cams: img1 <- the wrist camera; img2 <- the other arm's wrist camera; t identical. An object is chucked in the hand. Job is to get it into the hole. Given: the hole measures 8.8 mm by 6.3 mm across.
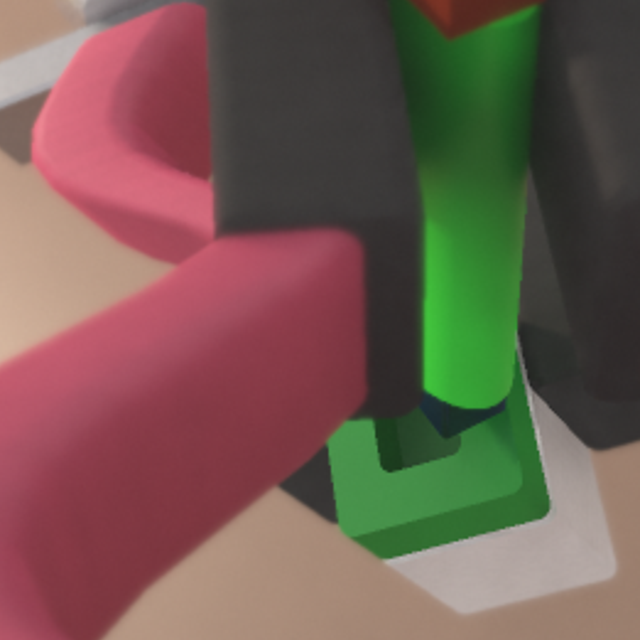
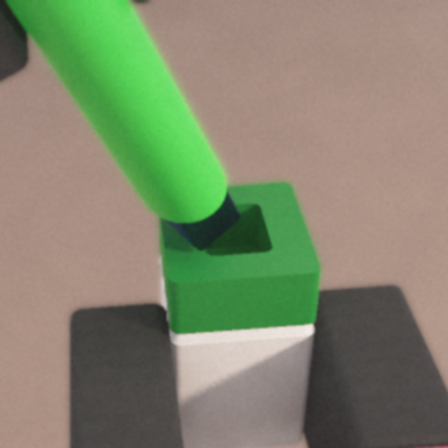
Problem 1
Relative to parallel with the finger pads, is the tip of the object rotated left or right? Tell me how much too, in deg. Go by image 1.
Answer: 0 degrees
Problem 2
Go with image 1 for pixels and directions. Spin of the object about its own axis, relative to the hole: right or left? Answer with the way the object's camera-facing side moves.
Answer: Right
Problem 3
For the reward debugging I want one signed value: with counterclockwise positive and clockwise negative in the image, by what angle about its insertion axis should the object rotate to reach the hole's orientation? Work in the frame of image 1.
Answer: -25°
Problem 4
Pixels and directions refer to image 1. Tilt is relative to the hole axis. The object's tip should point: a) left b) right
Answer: b
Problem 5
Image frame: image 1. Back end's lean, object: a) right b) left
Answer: a
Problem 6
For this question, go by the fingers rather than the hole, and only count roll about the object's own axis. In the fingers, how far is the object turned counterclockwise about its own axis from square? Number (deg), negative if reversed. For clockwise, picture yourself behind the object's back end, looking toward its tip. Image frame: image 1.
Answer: 25
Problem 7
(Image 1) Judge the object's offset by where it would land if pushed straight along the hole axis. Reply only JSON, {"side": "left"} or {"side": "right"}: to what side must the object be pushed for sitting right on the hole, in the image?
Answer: {"side": "left"}
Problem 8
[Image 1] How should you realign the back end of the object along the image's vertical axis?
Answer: Tilt it down
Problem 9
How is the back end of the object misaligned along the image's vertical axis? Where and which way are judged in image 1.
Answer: Tilted up
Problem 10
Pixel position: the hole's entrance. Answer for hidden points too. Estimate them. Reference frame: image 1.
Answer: (412, 406)
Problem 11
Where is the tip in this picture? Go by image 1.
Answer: (445, 388)
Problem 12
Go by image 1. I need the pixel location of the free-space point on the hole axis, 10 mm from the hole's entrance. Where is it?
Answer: (356, 357)
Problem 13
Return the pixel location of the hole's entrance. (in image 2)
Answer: (234, 228)
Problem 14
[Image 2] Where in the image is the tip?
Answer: (200, 217)
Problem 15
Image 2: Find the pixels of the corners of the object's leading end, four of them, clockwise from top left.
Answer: (160, 216), (200, 181), (244, 217), (201, 254)
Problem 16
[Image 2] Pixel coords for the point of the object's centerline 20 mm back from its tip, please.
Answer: (105, 61)
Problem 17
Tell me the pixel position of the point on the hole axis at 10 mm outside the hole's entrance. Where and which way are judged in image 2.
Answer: (236, 134)
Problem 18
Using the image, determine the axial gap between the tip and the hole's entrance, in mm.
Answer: 1.5 mm
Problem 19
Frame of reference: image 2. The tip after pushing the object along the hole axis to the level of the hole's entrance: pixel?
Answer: (200, 230)
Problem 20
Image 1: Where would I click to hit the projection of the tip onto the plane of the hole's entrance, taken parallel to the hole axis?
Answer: (453, 395)
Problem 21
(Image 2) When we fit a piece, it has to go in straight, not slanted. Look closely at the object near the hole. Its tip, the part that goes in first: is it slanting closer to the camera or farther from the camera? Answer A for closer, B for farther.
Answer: B
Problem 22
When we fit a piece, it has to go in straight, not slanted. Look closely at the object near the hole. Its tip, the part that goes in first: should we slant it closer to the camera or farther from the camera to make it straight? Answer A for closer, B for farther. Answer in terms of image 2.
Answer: A
